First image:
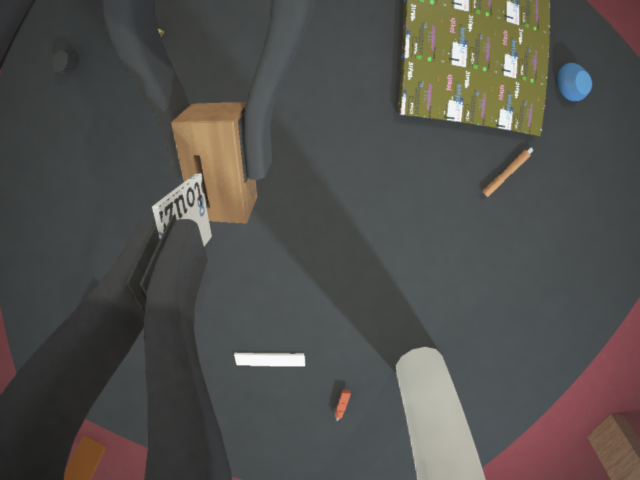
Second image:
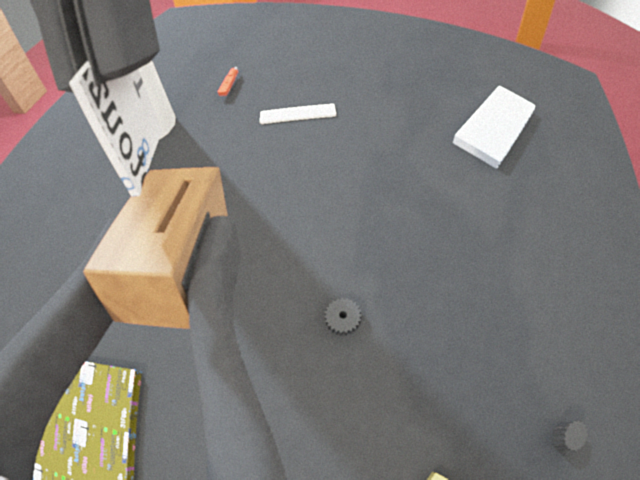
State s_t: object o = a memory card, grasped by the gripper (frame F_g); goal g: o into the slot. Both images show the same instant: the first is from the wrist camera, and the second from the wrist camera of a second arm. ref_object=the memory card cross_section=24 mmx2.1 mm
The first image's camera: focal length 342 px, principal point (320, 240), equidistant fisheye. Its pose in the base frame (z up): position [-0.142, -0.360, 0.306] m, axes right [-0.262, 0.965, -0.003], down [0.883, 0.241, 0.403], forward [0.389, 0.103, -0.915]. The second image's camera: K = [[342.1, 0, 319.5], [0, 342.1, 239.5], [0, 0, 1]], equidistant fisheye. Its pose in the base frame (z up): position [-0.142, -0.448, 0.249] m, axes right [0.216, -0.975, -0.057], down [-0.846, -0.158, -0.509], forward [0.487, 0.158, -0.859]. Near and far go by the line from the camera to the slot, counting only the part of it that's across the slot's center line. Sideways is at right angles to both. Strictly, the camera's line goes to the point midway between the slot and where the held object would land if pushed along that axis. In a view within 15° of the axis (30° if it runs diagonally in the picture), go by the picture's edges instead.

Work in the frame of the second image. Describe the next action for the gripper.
Tilt the memory card's tail end 9 degrees to the right and 13 degrees further from the camera, pivoting on its leading end. Turn it 4 degrees clockwise, as seen from its tail end. Move the memory card 4.0 mm to the right and 3.7 mm nearer to the camera. Then slide it straight in.
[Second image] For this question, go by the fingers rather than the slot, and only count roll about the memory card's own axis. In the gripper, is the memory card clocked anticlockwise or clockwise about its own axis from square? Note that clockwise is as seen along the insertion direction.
anticlockwise
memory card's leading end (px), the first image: (203, 205)
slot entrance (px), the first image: (201, 183)
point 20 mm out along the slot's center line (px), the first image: (181, 215)
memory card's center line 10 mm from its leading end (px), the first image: (193, 216)
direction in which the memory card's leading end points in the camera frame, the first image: [0.05, -0.44, 0.90]
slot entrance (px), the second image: (174, 202)
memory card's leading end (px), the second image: (147, 160)
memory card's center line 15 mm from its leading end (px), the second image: (126, 114)
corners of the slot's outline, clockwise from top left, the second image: (184, 178), (192, 178), (163, 231), (154, 231)
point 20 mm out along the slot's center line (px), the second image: (157, 133)
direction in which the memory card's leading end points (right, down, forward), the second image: [0.01, 0.55, 0.84]
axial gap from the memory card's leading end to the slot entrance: 12.3 mm
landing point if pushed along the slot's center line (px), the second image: (159, 200)
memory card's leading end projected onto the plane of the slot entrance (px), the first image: (214, 187)
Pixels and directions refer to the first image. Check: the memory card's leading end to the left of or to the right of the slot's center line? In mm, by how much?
right, 5.0 mm
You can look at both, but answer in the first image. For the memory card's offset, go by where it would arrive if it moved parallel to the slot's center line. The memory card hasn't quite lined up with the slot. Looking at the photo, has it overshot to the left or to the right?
It has overshot to the right.
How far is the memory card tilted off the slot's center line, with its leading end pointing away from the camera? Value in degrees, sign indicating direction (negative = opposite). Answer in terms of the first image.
13
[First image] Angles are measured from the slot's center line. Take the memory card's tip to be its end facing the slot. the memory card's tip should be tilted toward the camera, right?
yes
